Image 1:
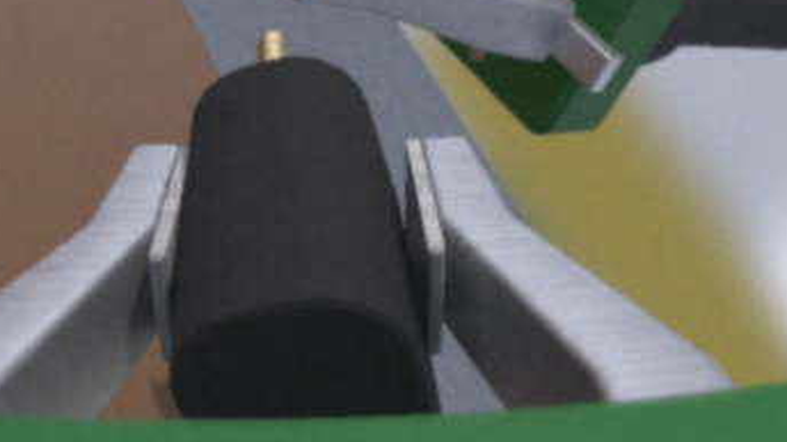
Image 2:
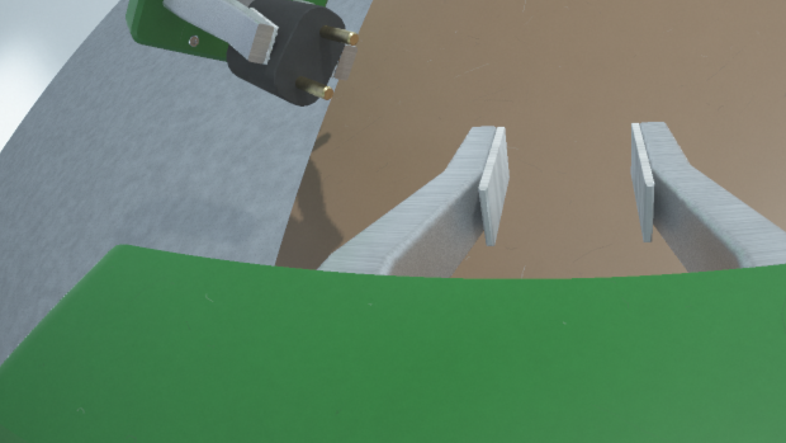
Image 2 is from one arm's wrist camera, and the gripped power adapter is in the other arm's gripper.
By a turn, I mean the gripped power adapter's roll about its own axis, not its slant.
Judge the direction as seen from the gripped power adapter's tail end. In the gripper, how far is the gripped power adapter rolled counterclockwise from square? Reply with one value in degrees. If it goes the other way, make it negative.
15
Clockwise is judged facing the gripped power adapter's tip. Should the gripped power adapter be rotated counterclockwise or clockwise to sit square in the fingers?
counterclockwise
